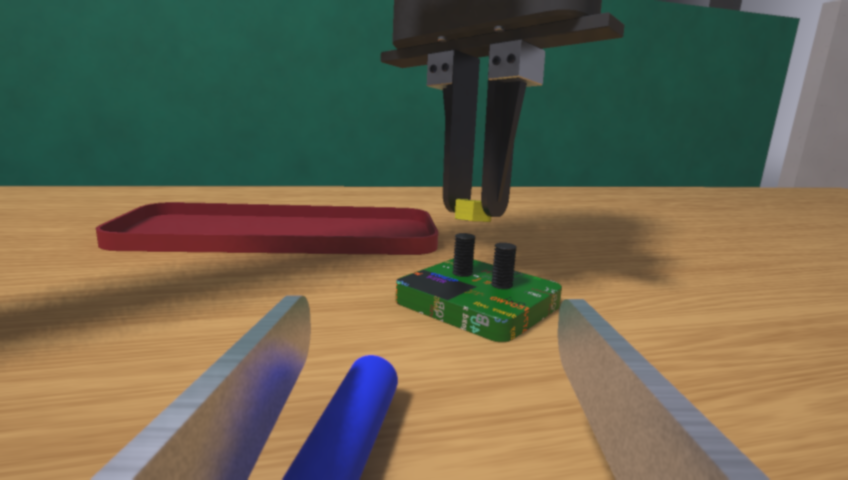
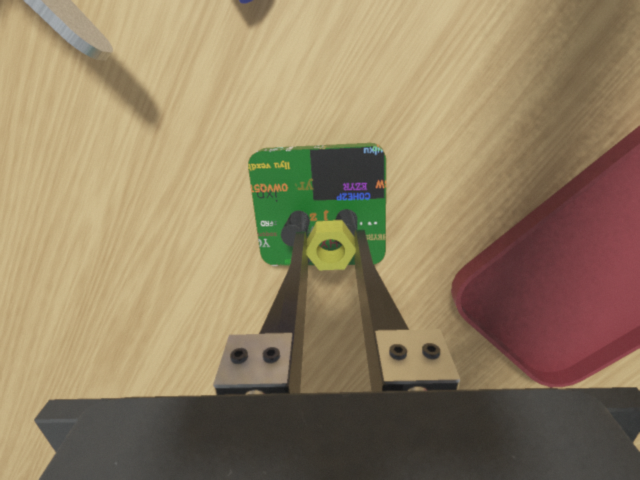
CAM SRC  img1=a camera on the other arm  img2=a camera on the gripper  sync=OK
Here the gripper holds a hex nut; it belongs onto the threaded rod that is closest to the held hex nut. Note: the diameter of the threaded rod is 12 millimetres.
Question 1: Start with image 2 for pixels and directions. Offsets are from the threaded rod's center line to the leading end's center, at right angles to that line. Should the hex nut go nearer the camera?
No
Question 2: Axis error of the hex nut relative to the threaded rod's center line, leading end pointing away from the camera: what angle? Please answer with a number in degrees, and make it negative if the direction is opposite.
-7
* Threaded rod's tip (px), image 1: (465, 235)
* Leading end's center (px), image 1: (473, 219)
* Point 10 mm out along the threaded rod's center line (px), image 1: (466, 218)
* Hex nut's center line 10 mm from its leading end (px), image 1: (474, 201)
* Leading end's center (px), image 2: (330, 239)
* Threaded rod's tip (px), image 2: (344, 235)
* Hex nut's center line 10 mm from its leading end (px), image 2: (330, 251)
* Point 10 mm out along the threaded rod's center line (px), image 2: (344, 243)
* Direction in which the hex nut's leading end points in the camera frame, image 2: [0.02, -0.51, 0.86]
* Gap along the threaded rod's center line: 10 mm
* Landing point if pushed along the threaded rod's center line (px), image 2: (332, 230)
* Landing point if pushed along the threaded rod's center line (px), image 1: (471, 238)
